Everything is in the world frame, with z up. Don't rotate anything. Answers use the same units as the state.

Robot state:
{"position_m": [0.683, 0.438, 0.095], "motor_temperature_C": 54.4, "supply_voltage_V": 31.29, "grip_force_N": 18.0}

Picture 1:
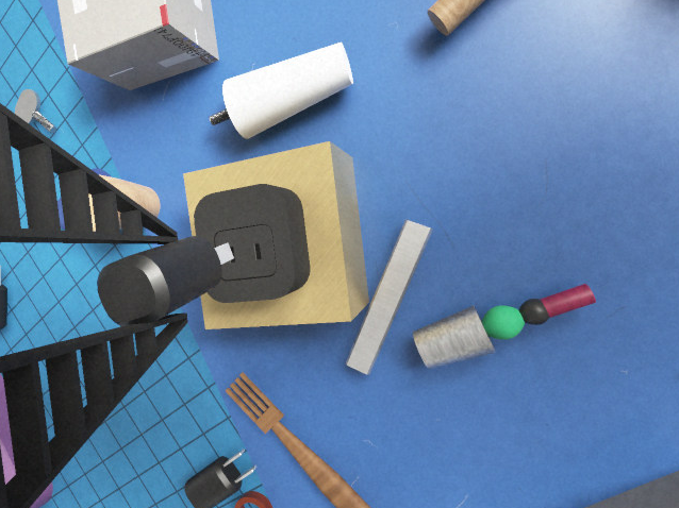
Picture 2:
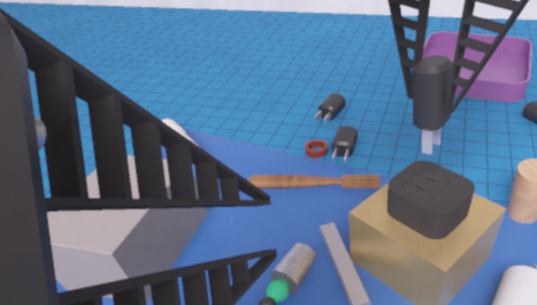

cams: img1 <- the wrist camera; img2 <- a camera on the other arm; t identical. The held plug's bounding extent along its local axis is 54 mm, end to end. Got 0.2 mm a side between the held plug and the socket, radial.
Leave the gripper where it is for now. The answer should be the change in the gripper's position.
[0.000, 0.000, 0.000]
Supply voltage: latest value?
31.29 V
